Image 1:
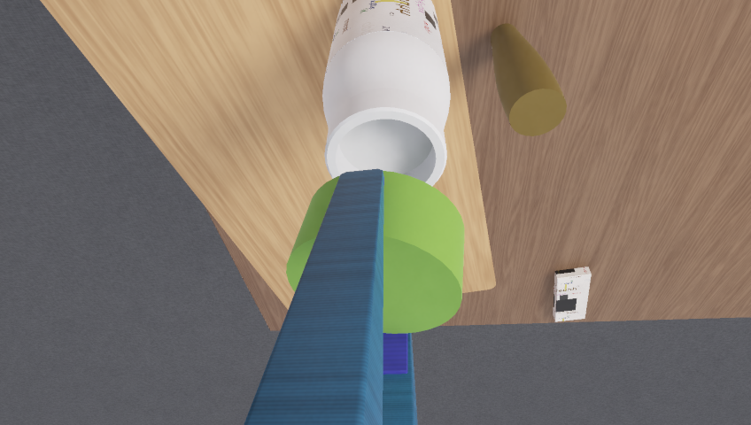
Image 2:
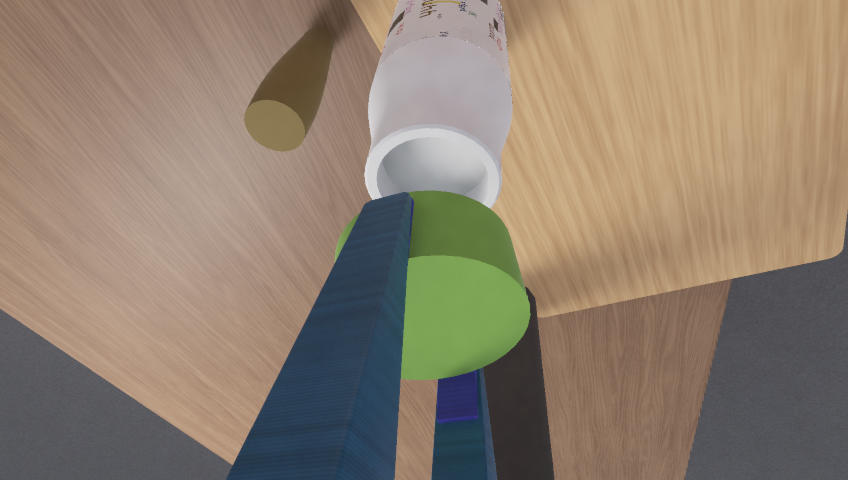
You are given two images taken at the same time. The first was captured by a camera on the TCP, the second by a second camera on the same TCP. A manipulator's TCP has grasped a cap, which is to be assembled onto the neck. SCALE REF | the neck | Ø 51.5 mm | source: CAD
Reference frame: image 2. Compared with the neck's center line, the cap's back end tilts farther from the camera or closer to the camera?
Closer
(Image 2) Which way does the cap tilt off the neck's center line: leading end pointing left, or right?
Left
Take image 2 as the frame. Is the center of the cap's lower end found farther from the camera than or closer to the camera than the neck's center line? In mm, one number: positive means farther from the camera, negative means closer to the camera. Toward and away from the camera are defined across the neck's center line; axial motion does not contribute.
-0.2
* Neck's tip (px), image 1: x=385, y=161
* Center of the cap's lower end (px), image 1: x=384, y=228
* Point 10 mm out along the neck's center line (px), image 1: x=385, y=177
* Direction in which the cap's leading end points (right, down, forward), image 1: [0.17, -0.71, 0.68]
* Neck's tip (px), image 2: x=432, y=184
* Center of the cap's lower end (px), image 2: x=424, y=259
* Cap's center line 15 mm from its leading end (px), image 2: x=427, y=295
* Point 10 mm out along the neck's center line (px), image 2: x=430, y=202
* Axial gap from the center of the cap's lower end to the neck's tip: 37.6 mm
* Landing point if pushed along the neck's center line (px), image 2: x=432, y=183
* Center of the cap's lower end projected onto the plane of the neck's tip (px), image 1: x=385, y=161
